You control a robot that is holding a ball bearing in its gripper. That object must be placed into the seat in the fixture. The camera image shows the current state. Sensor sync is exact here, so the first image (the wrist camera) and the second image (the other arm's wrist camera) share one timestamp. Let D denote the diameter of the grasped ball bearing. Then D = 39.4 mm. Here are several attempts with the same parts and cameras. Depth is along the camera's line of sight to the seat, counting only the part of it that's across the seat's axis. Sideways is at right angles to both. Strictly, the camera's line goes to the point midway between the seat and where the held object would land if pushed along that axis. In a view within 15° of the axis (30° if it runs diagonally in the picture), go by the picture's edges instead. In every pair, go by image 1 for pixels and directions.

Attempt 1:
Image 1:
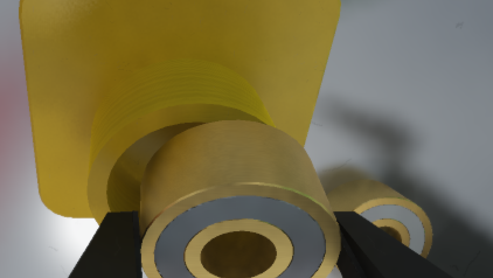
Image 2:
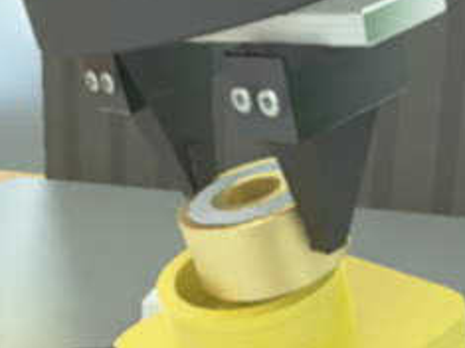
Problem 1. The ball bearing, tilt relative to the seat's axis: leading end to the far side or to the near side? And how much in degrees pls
Near side, 2°
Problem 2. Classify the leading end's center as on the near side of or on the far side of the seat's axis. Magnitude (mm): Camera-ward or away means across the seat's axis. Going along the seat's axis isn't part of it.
Near side, 1.4 mm

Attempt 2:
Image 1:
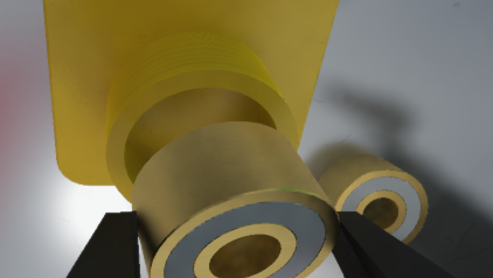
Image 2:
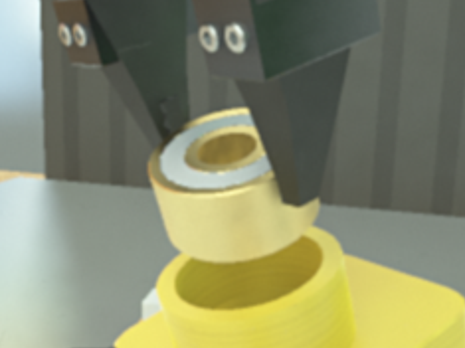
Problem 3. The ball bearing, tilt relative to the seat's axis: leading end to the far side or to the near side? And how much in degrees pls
Near side, 8°
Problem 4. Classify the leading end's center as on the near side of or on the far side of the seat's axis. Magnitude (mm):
Near side, 1.9 mm

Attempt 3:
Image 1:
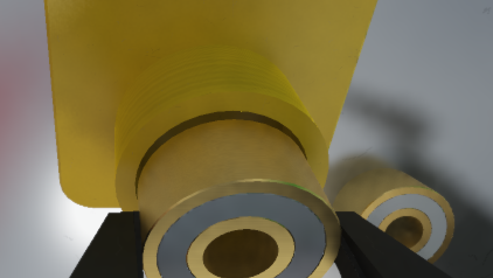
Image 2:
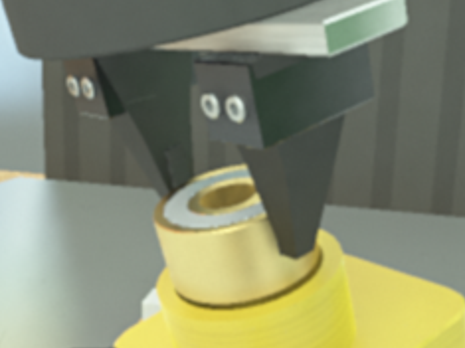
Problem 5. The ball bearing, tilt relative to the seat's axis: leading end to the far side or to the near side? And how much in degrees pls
0°
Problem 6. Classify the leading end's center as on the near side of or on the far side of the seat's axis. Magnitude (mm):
Far side, 0.4 mm

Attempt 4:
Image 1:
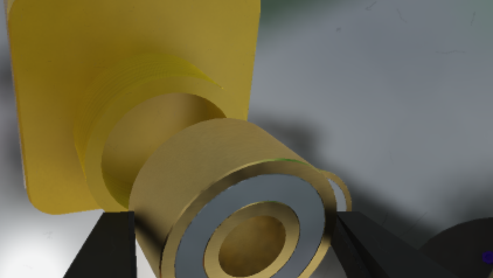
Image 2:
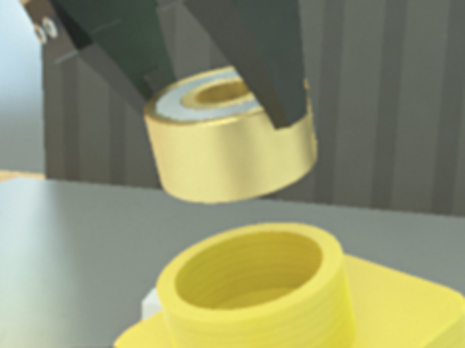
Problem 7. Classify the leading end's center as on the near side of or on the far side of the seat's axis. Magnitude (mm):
Near side, 3.9 mm

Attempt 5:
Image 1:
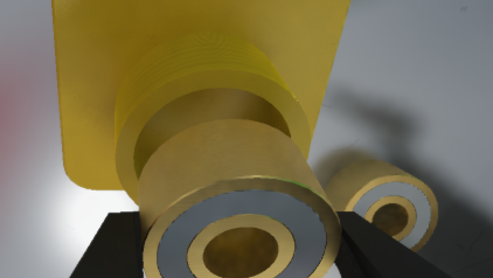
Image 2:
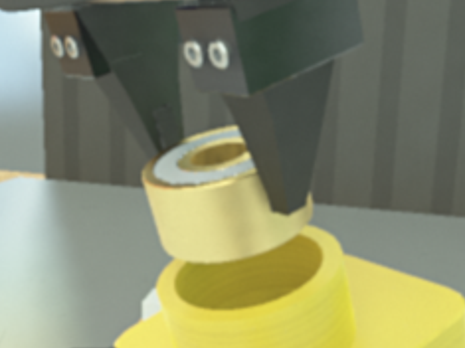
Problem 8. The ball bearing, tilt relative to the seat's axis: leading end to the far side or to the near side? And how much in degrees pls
0°
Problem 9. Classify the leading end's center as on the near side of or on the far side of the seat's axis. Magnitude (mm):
0.0 mm

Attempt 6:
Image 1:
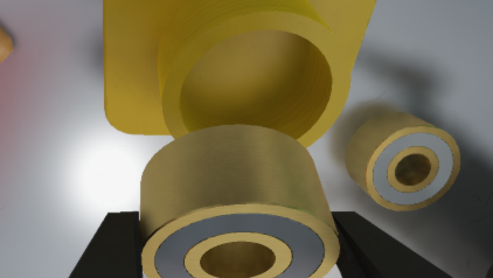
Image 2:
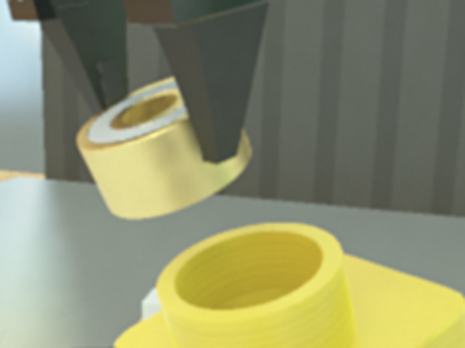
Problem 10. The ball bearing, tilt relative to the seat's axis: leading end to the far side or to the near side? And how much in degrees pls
Near side, 6°
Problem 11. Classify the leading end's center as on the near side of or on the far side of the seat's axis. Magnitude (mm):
Far side, 1.0 mm
